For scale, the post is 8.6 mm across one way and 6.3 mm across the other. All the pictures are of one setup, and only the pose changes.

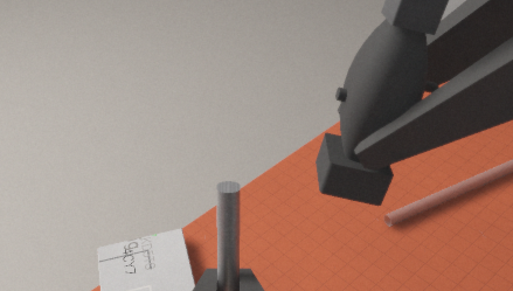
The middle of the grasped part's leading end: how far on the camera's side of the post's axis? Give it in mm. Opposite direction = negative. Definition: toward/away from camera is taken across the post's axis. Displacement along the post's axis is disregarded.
7
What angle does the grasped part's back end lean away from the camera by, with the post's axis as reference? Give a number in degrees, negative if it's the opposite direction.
-7.4
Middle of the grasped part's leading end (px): [346, 182]
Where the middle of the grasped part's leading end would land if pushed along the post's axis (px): [344, 201]

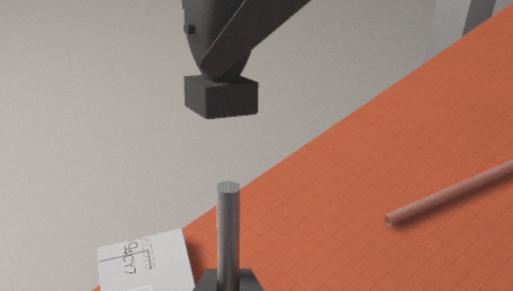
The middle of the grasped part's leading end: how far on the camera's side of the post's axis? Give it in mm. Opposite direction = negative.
-11
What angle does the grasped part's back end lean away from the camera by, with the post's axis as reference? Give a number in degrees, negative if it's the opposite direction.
0.0
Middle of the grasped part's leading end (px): [220, 110]
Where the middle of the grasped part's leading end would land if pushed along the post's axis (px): [220, 173]

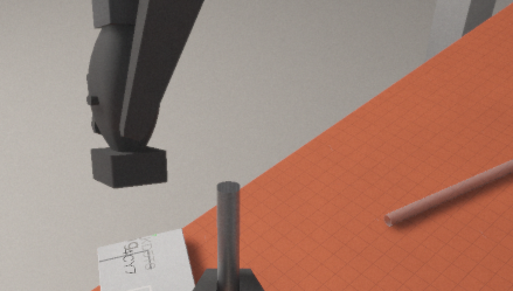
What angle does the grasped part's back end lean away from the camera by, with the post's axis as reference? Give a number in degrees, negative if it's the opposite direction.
10.0
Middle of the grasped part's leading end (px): [129, 180]
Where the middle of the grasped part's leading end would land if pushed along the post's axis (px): [130, 187]

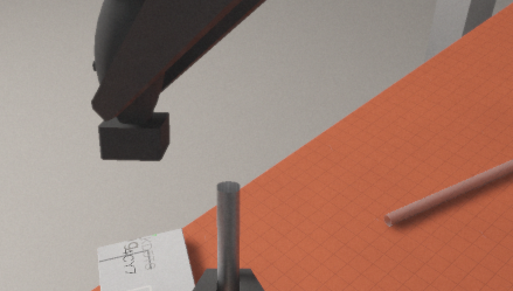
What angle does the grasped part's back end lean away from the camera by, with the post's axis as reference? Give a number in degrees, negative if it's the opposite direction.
0.4
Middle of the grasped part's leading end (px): [137, 150]
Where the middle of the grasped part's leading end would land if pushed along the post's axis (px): [140, 188]

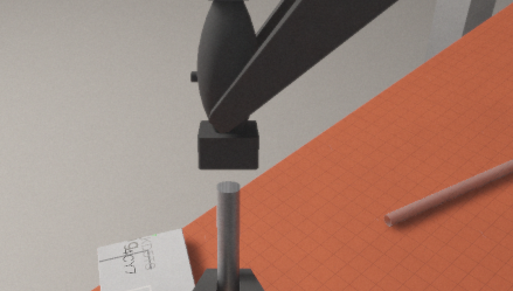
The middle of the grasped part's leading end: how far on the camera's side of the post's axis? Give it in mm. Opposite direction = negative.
0
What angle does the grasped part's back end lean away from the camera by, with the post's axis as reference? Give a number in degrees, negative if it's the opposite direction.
0.0
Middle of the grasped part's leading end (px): [228, 159]
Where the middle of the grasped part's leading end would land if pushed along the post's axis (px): [228, 186]

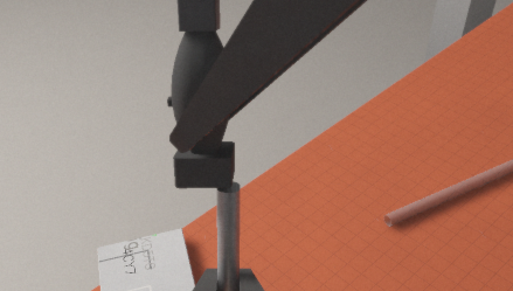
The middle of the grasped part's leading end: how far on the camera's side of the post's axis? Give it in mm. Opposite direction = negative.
-5
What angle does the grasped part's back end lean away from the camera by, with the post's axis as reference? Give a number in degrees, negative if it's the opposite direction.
2.5
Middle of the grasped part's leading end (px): [206, 178]
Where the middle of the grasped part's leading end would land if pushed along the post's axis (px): [206, 180]

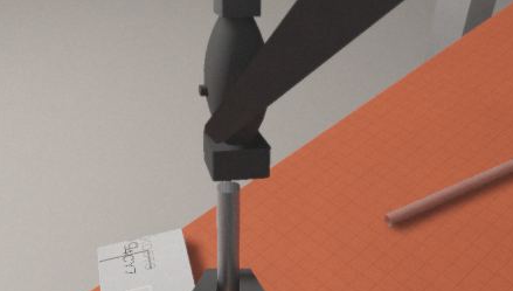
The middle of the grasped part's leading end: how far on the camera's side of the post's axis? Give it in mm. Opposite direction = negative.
-2
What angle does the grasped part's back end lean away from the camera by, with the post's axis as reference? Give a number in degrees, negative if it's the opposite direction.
-2.1
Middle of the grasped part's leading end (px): [235, 168]
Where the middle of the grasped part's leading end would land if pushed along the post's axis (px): [235, 184]

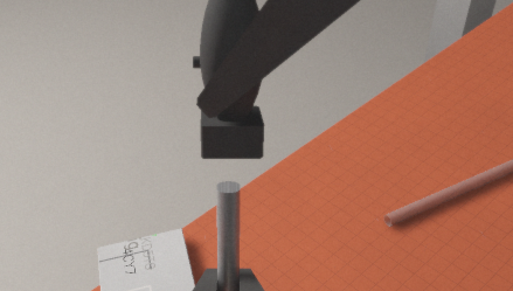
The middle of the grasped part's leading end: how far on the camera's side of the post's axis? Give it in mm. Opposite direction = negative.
2
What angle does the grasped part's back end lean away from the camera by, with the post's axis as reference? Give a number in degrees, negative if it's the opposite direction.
-3.0
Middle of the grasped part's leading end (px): [231, 147]
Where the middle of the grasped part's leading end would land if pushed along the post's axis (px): [231, 190]
